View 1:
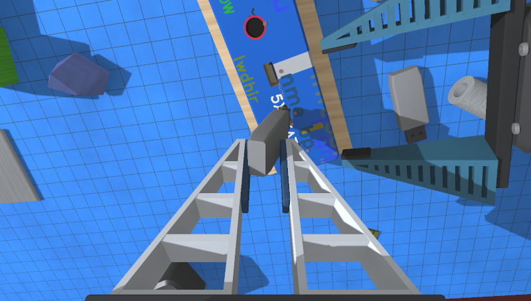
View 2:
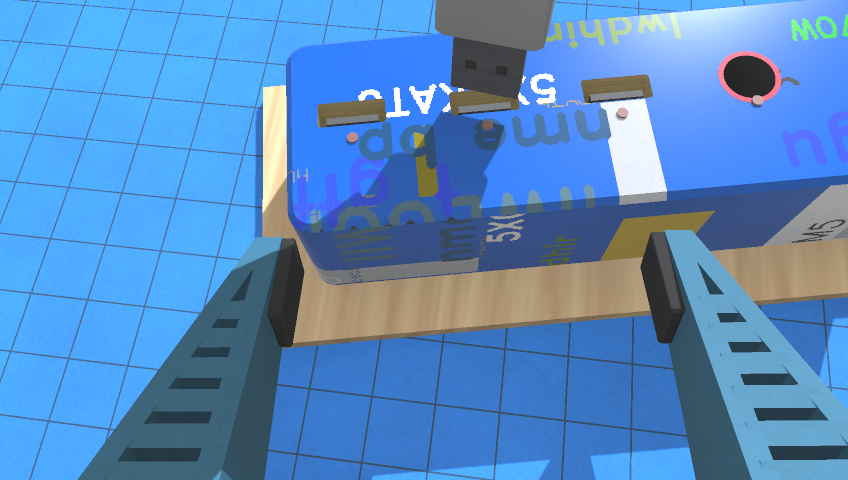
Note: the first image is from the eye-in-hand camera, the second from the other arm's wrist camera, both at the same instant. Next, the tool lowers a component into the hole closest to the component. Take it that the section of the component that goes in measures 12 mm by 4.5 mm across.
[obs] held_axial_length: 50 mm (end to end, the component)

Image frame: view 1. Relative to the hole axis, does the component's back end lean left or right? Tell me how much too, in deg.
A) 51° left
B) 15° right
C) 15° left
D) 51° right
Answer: C
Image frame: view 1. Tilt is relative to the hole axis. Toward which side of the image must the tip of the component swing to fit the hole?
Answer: Left
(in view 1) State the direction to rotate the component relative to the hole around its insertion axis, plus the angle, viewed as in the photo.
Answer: counterclockwise, 20°
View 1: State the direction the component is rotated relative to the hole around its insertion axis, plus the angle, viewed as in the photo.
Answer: clockwise, 20°
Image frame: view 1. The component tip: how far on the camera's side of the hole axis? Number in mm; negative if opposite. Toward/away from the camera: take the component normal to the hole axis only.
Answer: 0.1
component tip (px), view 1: (286, 118)
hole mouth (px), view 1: (285, 116)
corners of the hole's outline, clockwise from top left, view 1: (278, 107), (286, 104), (293, 124), (285, 127)
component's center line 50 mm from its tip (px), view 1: (256, 158)
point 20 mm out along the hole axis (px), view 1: (286, 128)
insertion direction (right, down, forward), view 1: [0.04, -0.42, 0.91]
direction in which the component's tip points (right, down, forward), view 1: [0.30, -0.41, 0.86]
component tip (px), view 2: (486, 85)
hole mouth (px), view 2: (484, 100)
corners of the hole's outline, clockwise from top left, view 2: (448, 92), (516, 86), (520, 109), (451, 115)
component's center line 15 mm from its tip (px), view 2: (494, 12)
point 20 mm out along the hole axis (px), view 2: (489, 29)
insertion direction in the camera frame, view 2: [0.04, 0.37, 0.93]
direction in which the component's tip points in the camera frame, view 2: [-0.02, 0.60, 0.80]
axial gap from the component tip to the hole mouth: 5.0 mm
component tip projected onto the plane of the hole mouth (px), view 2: (484, 101)
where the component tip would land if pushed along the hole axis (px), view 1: (285, 115)
